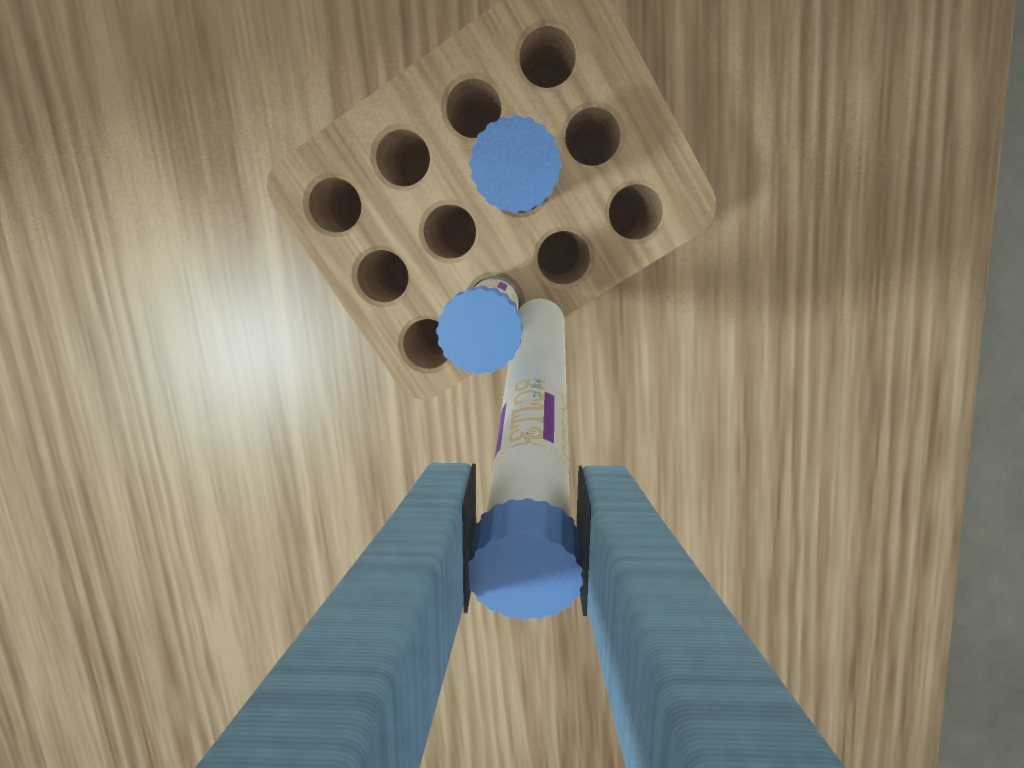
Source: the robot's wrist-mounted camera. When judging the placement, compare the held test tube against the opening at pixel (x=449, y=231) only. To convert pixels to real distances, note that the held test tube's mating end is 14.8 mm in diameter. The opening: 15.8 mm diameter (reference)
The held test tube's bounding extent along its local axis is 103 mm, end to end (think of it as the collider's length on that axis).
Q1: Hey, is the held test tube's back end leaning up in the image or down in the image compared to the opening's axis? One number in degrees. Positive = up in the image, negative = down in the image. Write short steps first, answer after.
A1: Leading end at (539, 320)
50 mm back along its center line: (534, 405)
If it were straight, that would be at (543, 351)
The difference has a component of 55.7 px down in the image
At about 4.27 px/mm, that's 55.7 / 4.27 = 13.0 mm
Its back end leans asin(13.0 / 50) = 15° that way, so its leading end points up in the image
So: -15
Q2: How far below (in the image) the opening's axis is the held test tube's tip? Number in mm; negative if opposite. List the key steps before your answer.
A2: Leading end at (539, 320), opening at (449, 231)
Gap along the axis ≈ 1.9 mm
Pushed straight in, it lands at (539, 319)
Its miss has a component of 87.6 px down in the image
Scale that way ≈ 3.37 px/mm
Offset = 87.6 / 3.37 = 26.0 mm
So: 26.0
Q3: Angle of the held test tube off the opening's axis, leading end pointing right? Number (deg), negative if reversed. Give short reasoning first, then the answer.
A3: Leading end at (539, 320)
50 mm back along its center line: (534, 405)
If it were straight, that would be at (543, 351)
The difference has a component of 7.7 px left
At about 4.4 px/mm, that's 7.7 / 4.4 = 1.8 mm
Its back end leans asin(1.8 / 50) = 2° that way, so its leading end points right
So: 2
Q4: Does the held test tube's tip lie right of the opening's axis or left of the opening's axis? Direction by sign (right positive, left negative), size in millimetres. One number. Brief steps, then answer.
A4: Leading end at (539, 320), opening at (449, 231)
Gap along the axis ≈ 1.9 mm
Pushed straight in, it lands at (539, 319)
Its miss has a component of 89.7 px right
Scale that way ≈ 3.32 px/mm
Offset = 89.7 / 3.32 = 27.0 mm
So: 27.0
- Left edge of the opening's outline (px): (422, 231)
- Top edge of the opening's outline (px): (448, 204)
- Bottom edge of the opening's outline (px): (450, 258)
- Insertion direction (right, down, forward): [0.03, -0.24, 0.97]
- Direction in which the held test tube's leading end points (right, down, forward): [0.06, -0.48, 0.87]
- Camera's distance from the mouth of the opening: 19.0 cm
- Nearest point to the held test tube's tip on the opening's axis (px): (448, 231)
